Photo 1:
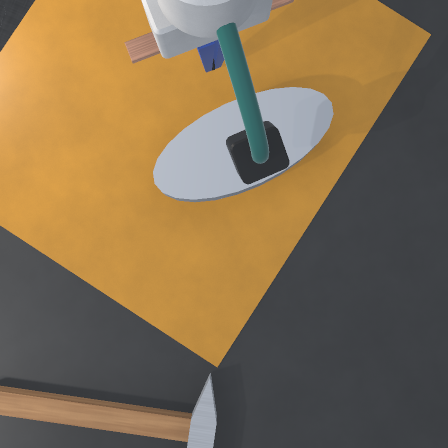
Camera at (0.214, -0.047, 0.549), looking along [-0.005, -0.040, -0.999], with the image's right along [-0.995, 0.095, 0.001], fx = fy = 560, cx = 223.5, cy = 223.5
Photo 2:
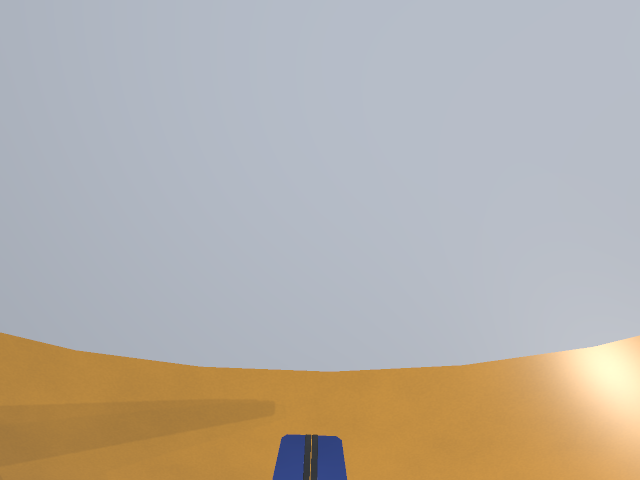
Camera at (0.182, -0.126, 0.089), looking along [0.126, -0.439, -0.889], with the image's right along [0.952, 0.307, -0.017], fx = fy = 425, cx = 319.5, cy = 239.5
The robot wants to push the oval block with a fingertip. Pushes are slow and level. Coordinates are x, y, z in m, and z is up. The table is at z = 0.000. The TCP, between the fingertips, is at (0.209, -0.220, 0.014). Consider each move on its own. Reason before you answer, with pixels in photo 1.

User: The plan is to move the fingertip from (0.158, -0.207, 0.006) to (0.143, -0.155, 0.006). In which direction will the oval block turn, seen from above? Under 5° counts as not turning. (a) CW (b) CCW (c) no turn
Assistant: Center of mass: (242, 146)
Path: (265, 78) to (285, 129)
Looking along the push, its line passes 0.046 m left of the center of mass.
Pushing on the left turns it clockwise.
Answer: a

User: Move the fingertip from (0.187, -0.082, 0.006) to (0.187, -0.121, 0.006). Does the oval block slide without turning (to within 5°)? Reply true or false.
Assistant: Center of mass: (242, 146)
Path: (248, 208) to (244, 167)
The line of the push goes through the center of mass.
That leaves almost no lever to turn it.
Answer: true
